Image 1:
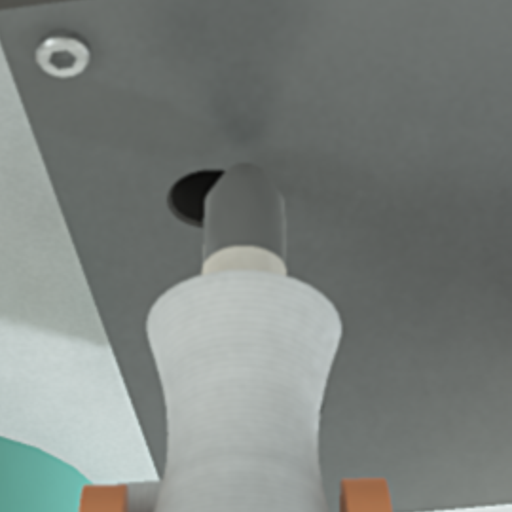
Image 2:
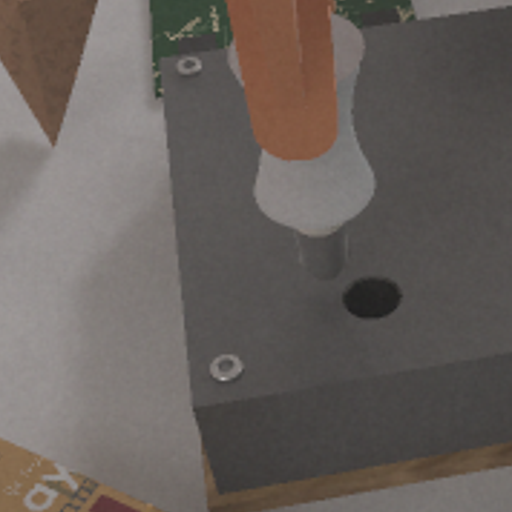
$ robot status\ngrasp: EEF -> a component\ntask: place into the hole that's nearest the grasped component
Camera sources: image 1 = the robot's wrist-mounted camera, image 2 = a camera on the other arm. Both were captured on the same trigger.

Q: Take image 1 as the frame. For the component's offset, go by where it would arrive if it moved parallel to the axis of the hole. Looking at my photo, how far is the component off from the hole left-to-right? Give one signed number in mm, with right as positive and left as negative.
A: +3.3 mm

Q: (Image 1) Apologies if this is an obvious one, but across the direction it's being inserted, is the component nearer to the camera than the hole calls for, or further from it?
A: nearer

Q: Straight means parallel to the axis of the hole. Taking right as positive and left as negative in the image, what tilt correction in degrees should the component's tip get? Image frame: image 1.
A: -2.1°

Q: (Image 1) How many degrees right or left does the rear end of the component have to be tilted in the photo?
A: 2.1° right.

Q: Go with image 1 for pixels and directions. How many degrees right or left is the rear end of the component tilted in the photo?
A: 2.1° left.
